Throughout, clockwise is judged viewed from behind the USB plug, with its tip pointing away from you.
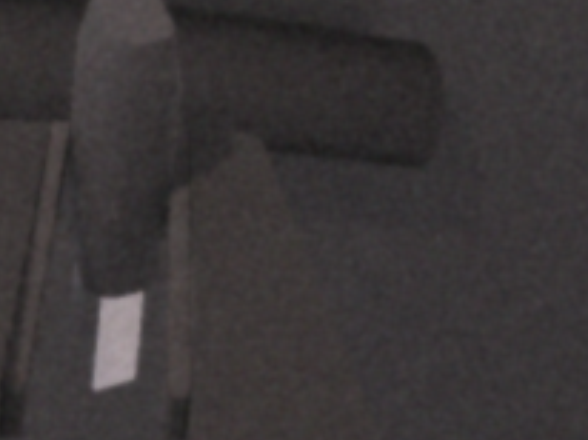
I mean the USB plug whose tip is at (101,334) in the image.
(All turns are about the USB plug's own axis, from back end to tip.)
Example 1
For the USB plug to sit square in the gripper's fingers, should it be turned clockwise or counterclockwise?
Clockwise
